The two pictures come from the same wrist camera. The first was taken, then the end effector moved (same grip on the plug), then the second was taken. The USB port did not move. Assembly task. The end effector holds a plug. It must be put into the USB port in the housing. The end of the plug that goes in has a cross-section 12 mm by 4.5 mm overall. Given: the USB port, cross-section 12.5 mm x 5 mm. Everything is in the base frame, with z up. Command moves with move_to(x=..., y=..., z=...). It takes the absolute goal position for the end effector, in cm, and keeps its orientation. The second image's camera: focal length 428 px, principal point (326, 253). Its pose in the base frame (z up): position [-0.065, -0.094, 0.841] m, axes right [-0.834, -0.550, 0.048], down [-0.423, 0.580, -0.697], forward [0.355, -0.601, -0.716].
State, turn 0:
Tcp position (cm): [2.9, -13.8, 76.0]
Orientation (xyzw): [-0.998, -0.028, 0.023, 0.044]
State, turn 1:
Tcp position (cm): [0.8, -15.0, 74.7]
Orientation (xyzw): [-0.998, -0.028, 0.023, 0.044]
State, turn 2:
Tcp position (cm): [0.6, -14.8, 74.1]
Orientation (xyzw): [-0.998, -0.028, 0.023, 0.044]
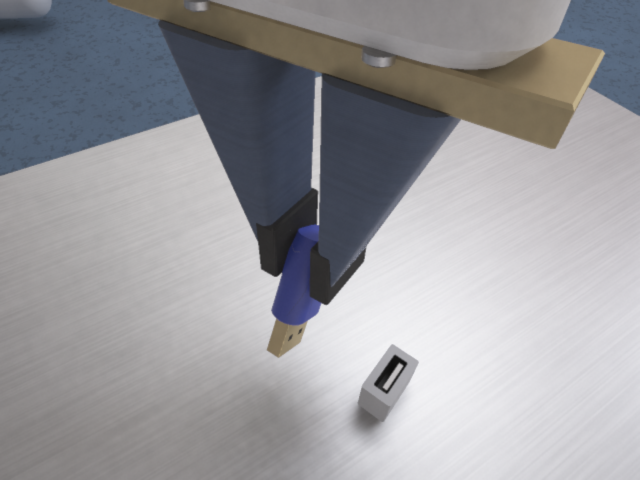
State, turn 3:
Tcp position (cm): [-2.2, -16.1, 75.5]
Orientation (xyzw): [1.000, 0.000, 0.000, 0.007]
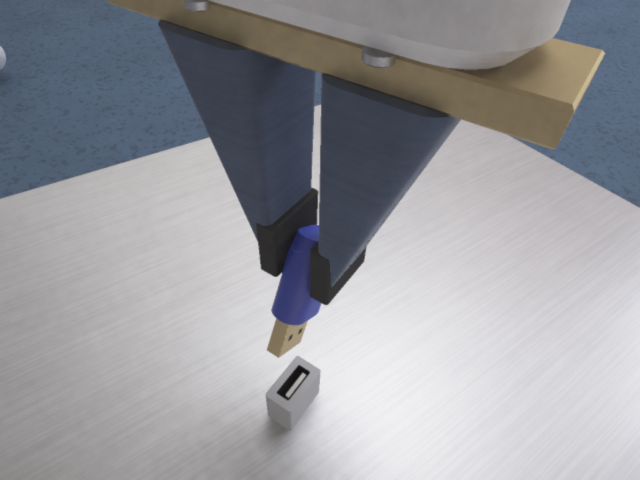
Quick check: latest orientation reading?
[1.000, 0.000, 0.000, 0.007]
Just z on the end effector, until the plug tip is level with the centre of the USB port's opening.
move_to(x=-2.2, y=-16.1, z=73.3)
